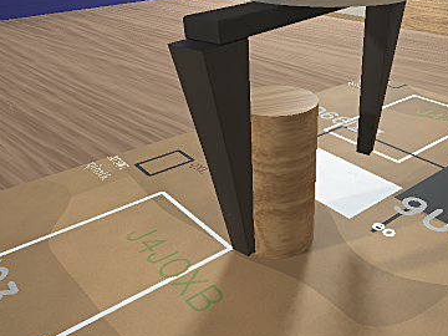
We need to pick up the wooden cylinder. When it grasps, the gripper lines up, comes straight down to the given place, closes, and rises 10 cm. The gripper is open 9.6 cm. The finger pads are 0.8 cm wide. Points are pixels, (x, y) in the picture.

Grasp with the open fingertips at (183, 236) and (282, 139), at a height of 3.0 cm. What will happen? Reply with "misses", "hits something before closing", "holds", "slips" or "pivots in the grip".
slips
